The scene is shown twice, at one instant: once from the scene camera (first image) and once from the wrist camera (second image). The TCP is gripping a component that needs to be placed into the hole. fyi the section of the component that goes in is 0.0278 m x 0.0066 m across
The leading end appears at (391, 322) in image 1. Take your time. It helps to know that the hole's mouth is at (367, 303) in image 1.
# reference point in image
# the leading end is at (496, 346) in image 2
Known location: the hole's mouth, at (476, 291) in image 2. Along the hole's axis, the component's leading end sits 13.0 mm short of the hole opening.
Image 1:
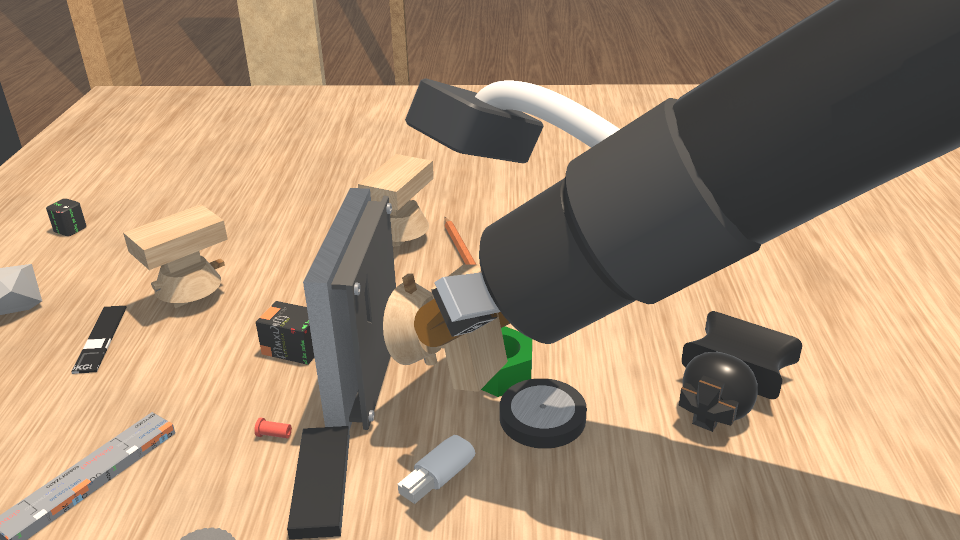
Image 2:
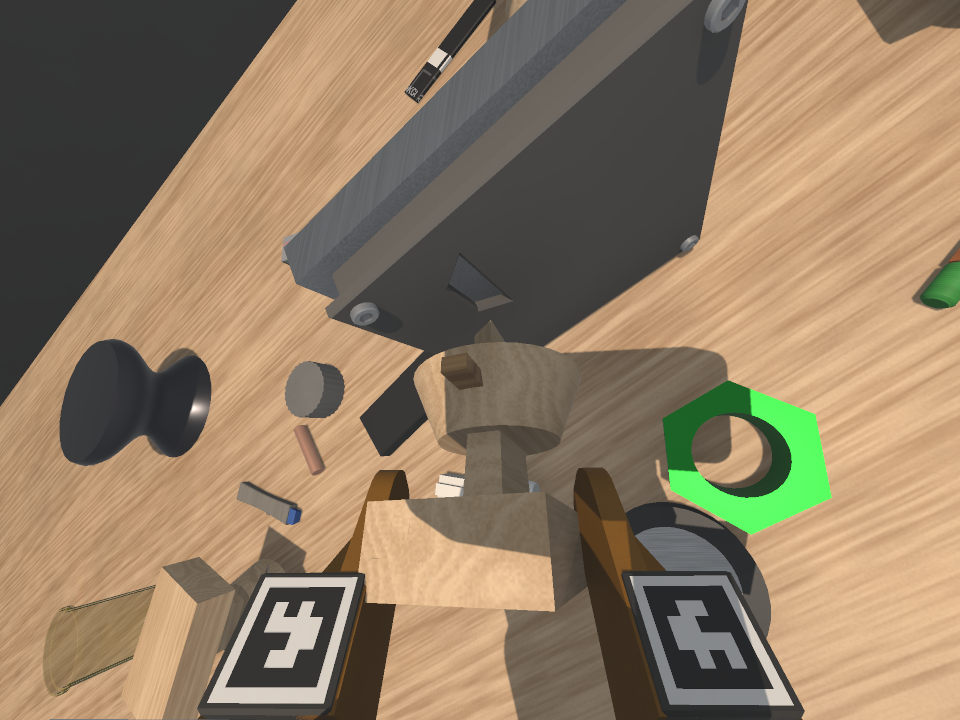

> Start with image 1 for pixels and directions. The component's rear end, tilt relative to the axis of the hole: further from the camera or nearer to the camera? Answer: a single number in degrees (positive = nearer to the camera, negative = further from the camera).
26
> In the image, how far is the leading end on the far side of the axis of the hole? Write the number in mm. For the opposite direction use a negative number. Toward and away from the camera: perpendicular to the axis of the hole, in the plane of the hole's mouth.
1
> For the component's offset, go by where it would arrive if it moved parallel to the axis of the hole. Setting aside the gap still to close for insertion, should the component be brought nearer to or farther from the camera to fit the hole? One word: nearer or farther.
nearer
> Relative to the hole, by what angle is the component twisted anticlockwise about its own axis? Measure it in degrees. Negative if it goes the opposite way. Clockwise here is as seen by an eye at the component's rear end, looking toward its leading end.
-9
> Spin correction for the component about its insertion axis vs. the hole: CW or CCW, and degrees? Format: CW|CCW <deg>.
CCW 9
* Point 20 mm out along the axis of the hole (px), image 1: (404, 304)
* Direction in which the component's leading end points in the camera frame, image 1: [-0.86, -0.02, 0.52]
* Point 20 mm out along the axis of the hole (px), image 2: (511, 350)
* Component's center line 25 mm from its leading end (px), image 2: (498, 433)
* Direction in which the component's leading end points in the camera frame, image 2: [-0.01, -0.89, 0.46]
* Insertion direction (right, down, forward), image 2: [-0.44, -0.81, 0.38]
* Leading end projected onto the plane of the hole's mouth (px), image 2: (475, 311)
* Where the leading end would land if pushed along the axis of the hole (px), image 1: (367, 321)
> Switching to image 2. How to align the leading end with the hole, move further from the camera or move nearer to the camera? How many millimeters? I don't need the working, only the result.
Nearer, 9 mm
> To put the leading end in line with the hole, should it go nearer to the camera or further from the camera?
Nearer
